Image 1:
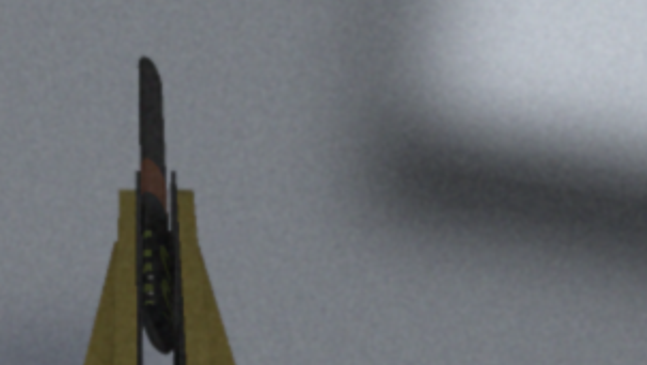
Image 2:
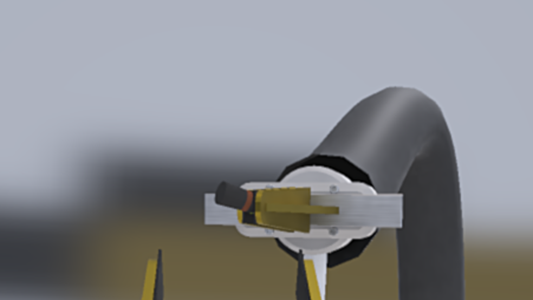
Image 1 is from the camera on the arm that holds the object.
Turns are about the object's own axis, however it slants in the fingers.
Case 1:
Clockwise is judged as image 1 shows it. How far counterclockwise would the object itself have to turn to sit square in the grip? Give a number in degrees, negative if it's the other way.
-18
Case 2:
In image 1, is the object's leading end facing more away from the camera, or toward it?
away
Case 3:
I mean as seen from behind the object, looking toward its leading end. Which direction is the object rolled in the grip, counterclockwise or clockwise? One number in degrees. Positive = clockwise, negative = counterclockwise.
-18
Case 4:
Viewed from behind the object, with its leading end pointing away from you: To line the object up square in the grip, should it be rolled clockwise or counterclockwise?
clockwise
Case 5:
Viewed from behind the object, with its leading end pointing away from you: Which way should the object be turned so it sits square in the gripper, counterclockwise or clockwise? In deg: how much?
18° clockwise
